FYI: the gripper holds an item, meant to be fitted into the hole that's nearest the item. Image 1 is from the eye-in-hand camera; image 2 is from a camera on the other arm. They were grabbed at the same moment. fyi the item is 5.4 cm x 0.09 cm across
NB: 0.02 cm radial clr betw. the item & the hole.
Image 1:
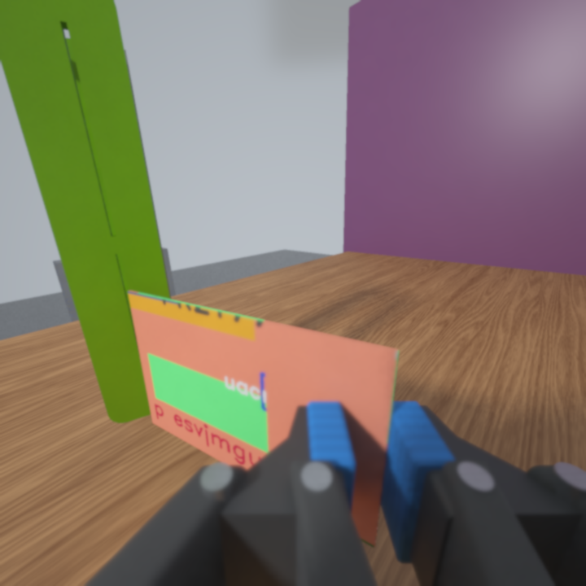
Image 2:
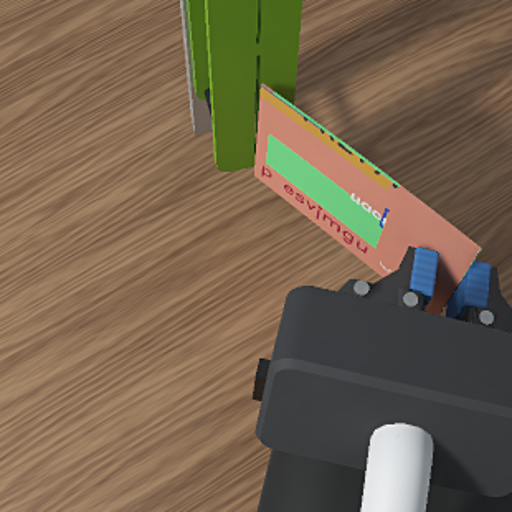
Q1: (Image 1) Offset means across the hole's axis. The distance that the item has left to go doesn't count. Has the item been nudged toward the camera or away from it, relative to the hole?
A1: Away from it
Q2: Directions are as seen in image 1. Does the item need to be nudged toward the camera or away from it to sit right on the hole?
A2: Toward it
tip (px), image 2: (257,132)
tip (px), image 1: (142,361)
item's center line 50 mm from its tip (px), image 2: (371,219)
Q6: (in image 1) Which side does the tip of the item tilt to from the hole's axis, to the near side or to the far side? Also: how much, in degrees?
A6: far side, 7°
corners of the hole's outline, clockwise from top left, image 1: (116,256), (120,256), (152,390), (148,391)
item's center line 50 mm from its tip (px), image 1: (252,406)
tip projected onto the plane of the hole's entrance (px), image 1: (142,359)
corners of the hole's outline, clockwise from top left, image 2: (256,58), (260,57), (258,150), (254,151)
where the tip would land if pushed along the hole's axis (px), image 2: (256,128)
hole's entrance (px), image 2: (257,107)
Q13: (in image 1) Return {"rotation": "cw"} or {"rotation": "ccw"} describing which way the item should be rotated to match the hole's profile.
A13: {"rotation": "ccw"}
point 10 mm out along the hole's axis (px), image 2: (264,131)
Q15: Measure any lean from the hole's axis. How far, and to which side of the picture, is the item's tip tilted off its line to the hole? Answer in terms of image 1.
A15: 33° to the left
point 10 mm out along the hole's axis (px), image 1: (134,341)
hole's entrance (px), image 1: (135,329)
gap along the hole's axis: 1.7 mm
